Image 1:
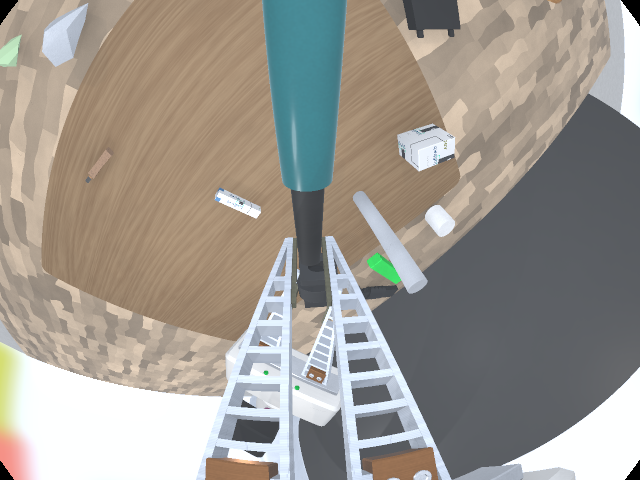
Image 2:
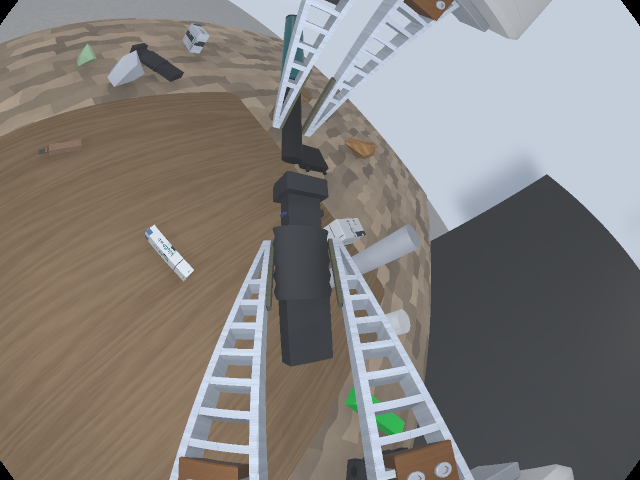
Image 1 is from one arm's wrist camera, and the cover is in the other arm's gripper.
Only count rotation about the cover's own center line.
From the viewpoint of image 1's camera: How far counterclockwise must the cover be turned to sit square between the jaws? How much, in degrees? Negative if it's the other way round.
-29
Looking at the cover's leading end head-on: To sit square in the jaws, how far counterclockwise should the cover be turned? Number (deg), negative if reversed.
-29
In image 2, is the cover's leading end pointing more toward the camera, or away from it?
Away
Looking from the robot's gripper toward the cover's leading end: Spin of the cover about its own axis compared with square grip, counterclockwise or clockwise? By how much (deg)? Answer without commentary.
Clockwise, 29 degrees
